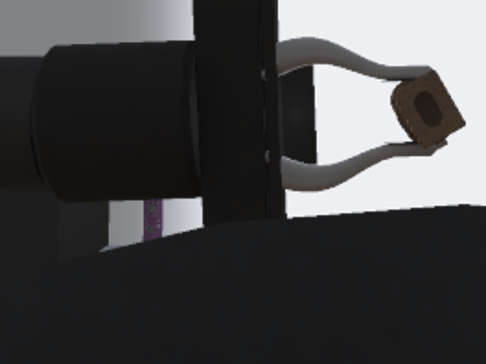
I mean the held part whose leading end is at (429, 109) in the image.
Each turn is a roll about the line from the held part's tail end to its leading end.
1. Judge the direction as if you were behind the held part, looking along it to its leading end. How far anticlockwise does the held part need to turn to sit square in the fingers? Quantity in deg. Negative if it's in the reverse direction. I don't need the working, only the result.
28
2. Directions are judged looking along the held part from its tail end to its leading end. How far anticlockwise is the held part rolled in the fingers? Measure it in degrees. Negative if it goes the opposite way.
-28
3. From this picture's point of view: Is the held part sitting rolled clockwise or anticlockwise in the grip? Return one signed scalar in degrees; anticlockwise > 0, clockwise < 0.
28
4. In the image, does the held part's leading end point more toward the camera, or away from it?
Toward
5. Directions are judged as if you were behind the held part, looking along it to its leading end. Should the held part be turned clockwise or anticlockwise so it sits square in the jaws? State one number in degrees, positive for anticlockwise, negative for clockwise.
28
